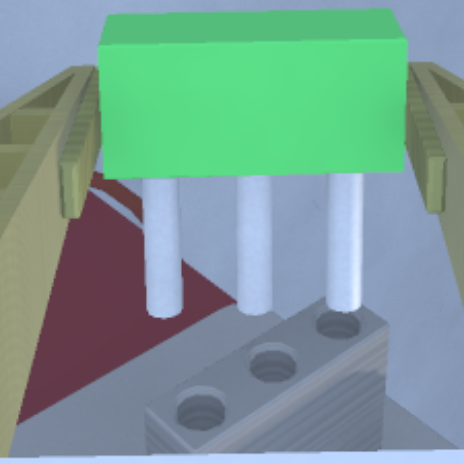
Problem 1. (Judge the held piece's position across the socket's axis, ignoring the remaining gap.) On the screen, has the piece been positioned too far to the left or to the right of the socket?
It has been positioned too far to the left.

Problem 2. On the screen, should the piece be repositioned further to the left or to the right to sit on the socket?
It should be repositioned further to the right.

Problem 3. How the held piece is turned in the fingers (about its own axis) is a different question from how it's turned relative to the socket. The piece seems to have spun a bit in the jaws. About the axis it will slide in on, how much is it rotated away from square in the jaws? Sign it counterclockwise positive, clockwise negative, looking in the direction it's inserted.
2°

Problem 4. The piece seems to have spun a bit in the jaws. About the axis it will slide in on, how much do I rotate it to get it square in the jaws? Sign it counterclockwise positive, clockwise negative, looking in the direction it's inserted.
-2°

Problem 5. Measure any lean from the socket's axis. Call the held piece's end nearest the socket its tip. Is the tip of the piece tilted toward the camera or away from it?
toward

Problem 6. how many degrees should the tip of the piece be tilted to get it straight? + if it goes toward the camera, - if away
-8°

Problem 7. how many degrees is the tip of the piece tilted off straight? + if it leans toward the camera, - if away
+8°

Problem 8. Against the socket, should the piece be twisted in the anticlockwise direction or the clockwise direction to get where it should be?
anticlockwise

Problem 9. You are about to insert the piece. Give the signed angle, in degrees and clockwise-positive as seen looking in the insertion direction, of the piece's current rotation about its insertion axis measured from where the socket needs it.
+39°

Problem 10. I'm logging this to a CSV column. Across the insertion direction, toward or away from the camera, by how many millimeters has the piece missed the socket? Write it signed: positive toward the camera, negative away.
-7.2
